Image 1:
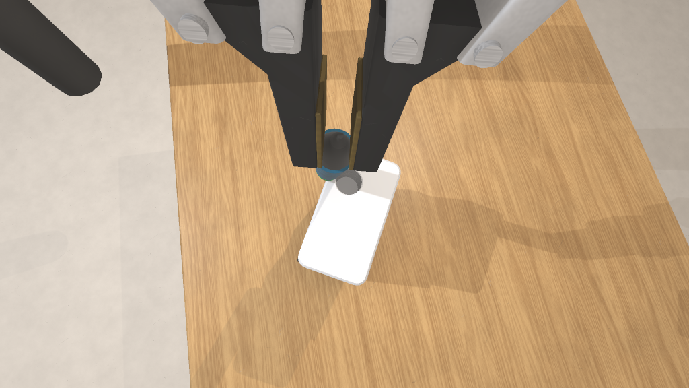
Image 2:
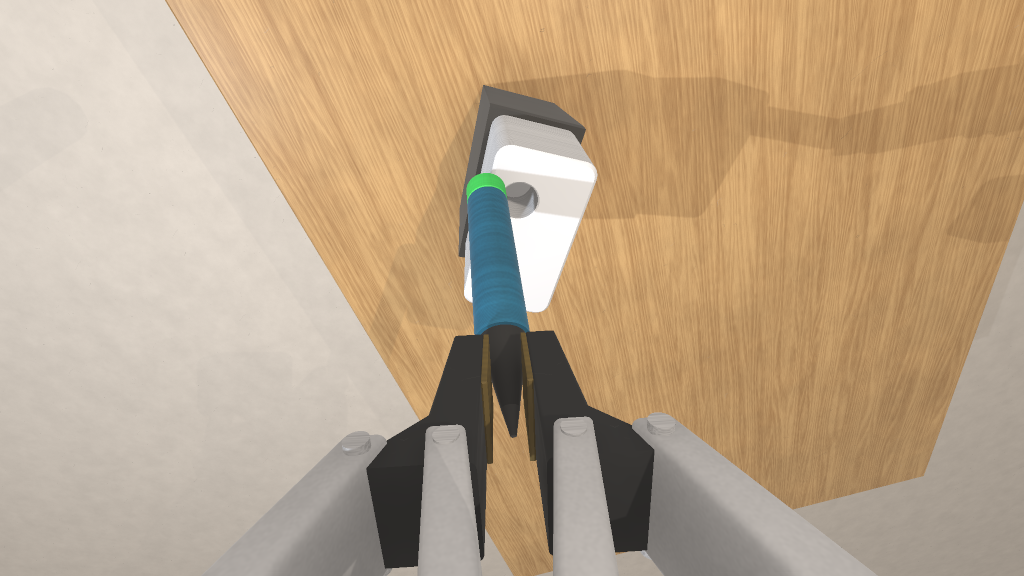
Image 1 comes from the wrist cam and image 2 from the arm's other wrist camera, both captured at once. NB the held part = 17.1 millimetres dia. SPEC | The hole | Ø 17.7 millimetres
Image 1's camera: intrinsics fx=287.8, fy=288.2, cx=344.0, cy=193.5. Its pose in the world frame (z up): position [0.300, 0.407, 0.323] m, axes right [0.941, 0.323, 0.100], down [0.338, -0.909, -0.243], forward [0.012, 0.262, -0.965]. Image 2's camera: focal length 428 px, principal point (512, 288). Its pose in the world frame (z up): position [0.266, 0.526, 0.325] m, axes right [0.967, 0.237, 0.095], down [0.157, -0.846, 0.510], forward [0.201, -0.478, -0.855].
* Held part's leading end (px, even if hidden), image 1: (328, 168)
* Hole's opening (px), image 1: (349, 181)
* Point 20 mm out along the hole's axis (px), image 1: (351, 175)
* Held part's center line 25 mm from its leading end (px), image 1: (329, 164)
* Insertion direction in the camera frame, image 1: [-0.07, 0.16, 0.98]
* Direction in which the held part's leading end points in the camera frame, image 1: [-0.09, -0.01, 1.00]
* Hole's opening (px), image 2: (518, 201)
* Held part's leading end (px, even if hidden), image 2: (485, 189)
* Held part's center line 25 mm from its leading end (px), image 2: (489, 223)
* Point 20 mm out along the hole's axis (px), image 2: (523, 221)
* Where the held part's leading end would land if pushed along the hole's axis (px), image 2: (485, 187)
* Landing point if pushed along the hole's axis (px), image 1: (328, 168)
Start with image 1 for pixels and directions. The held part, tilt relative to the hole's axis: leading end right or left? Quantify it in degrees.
1° left
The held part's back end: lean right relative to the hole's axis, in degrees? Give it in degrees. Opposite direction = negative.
1
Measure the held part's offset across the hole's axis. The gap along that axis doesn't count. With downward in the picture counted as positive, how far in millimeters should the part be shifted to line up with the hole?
+8.7 mm
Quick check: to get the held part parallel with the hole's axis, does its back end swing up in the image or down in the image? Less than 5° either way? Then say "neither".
Up
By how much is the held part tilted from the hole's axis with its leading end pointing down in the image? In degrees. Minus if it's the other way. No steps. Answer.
-10
